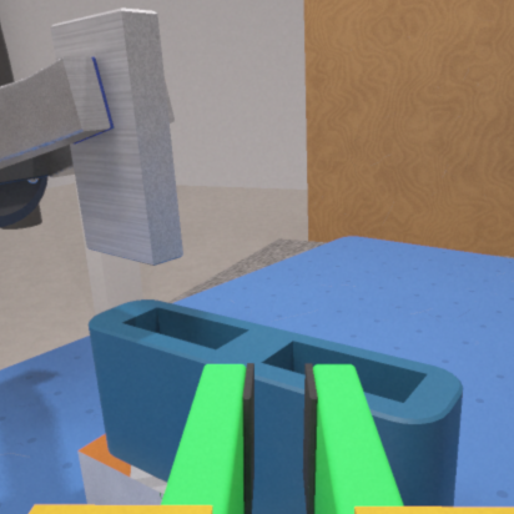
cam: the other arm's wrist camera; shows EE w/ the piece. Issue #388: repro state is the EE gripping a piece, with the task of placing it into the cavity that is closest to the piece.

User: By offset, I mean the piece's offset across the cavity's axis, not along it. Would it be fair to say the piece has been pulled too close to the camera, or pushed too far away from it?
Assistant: pushed
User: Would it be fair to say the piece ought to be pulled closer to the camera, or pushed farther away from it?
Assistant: pulled
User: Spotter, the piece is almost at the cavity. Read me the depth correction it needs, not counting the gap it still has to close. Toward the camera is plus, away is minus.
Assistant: +13 mm
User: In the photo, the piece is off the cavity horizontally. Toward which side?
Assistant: The left side
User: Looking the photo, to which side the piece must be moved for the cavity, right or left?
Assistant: Right
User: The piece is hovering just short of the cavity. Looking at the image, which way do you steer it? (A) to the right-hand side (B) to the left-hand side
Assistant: A
